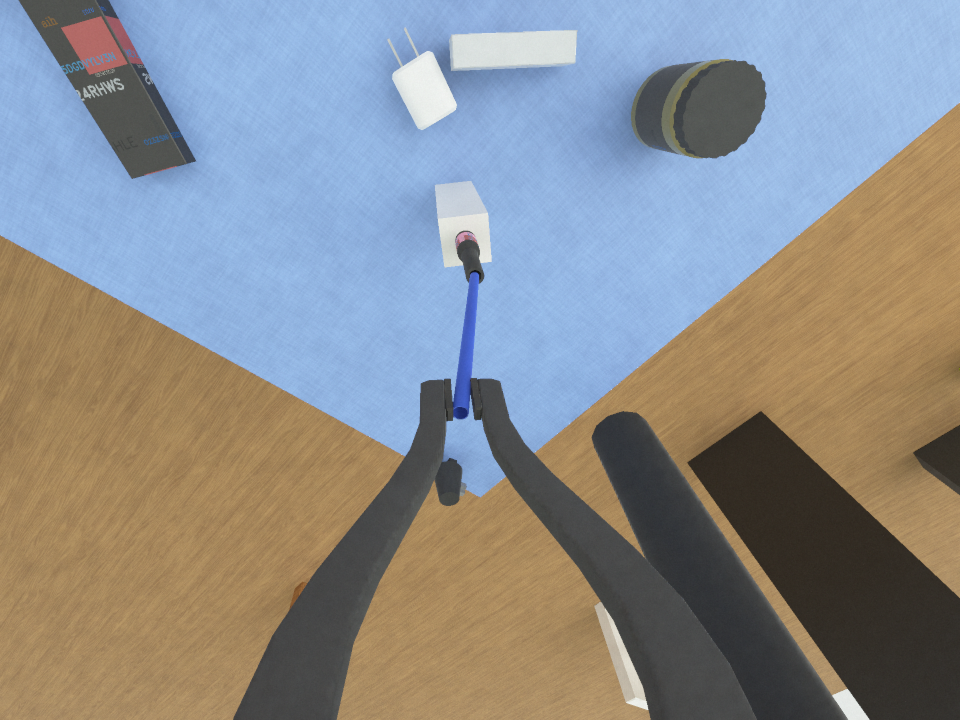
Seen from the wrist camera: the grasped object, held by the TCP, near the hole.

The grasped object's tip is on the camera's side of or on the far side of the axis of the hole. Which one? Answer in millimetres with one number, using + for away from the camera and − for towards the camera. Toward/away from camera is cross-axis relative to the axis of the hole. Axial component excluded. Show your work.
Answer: Tip at x=474, y=276, hole at x=475, y=276
Gap along the axis ≈ 10.1 mm
Pushed straight in, it lands at x=472, y=269
Its miss has a component of 7.4 px towards the camera
Scale that way ≈ 1.97 px/mm
Offset = 7.4 / 1.97 = 3.8 mm
So: -3.8

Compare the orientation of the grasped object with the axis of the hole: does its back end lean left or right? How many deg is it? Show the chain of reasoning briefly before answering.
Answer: Tip at x=474, y=276
50 mm back along its center line: x=469, y=323
If it were straight, that would be at x=487, y=326
The difference has a component of 16.6 px left
At about 2.77 px/mm, that's 16.6 / 2.77 = 6.0 mm
Its back end leans asin(6.0 / 50) = 7° that way, so its tip points right
So: 7° left

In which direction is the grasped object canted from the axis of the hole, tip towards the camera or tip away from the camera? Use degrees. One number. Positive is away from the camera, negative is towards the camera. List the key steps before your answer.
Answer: Tip at x=474, y=276
50 mm back along its center line: x=469, y=323
If it were straight, that would be at x=487, y=326
The difference has a component of 7.2 px towards the camera
At about 2.46 px/mm, that's 7.2 / 2.46 = 2.9 mm
Its back end leans asin(2.9 / 50) = 3° that way, so its tip points away from the camera
So: 3

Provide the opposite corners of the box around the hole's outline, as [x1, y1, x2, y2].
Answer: [468, 270, 481, 282]

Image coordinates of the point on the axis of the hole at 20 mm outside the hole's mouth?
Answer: x=479, y=292

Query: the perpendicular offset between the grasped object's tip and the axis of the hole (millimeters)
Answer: 3.8
